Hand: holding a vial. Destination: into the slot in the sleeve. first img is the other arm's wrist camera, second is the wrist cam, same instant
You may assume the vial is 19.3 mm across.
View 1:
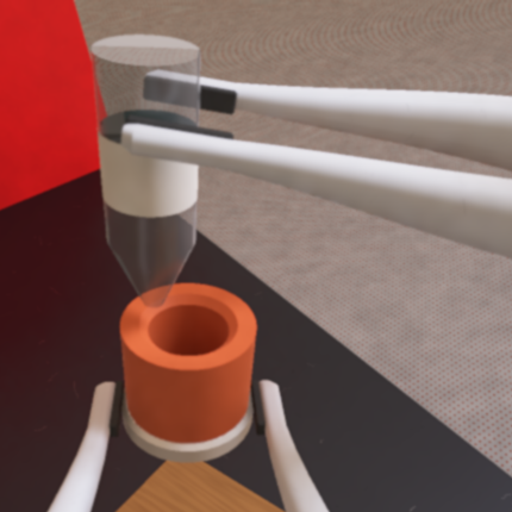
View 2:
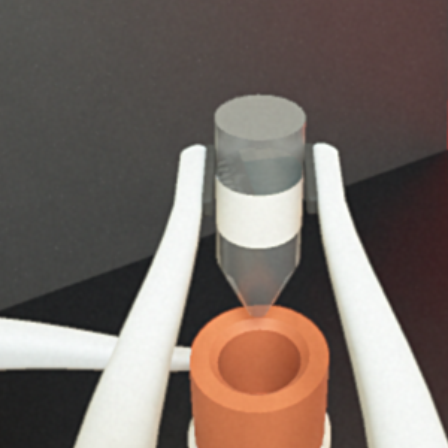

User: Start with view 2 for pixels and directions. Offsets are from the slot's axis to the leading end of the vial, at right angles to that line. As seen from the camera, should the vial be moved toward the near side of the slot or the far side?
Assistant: near
